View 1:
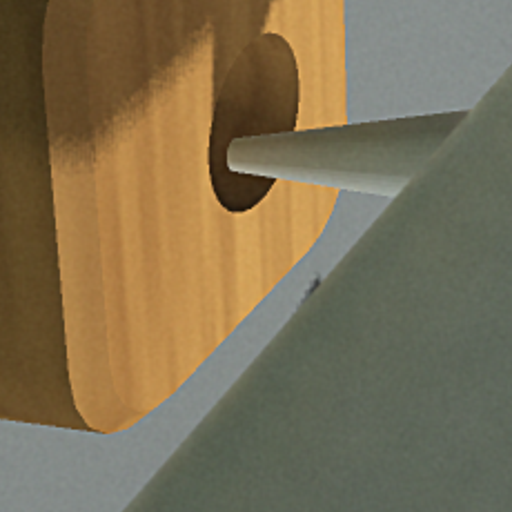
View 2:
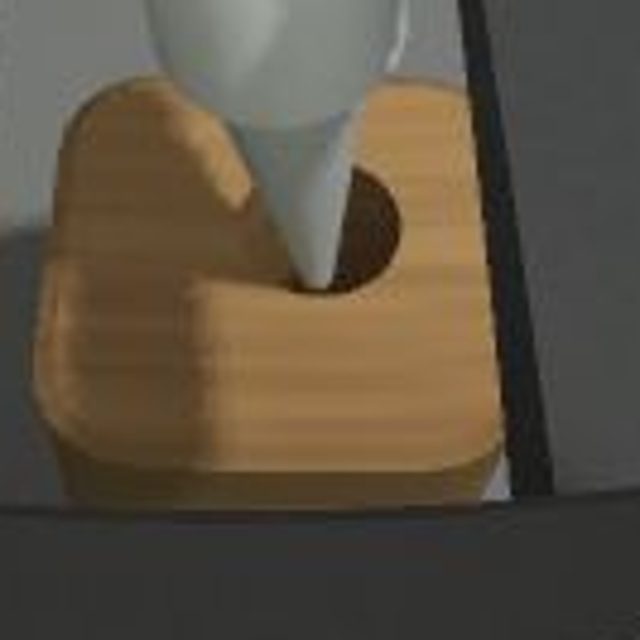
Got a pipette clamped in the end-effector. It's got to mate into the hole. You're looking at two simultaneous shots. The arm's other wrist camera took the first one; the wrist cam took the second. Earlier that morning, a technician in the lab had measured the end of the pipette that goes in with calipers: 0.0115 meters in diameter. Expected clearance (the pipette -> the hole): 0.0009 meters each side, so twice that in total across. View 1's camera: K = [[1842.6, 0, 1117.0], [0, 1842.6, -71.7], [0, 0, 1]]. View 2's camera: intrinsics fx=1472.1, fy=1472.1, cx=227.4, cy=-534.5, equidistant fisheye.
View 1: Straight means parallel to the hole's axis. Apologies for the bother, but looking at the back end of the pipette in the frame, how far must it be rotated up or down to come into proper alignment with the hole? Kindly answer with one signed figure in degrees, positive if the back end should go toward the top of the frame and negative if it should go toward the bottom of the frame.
-6.7°
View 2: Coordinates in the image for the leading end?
(317, 276)
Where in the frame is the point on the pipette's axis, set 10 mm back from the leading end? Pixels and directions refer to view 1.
(376, 157)
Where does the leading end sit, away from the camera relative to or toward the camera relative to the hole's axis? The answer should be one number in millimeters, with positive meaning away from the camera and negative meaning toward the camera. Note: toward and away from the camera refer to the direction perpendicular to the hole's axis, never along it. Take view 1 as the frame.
-4.8
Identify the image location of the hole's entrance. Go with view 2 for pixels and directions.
(319, 225)
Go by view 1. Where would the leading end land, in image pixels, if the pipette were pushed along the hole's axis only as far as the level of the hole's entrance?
(217, 152)
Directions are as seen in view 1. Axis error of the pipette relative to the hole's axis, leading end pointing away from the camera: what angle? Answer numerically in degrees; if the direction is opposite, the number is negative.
1.5
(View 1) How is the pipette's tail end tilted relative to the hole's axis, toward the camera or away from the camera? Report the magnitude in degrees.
Toward, 1.5°
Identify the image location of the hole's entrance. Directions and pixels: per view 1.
(256, 122)
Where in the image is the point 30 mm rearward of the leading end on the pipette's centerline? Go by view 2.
(285, 60)
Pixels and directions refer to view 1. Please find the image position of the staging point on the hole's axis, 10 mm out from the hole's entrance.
(390, 141)
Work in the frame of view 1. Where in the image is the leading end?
(235, 154)
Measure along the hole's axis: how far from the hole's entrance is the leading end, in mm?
1.3 mm
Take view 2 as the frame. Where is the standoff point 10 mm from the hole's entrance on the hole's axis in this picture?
(326, 166)
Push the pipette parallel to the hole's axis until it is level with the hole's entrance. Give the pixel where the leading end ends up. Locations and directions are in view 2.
(316, 283)
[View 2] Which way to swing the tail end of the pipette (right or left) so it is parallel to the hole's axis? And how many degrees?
Right, 6.7°
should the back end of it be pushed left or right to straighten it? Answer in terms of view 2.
right
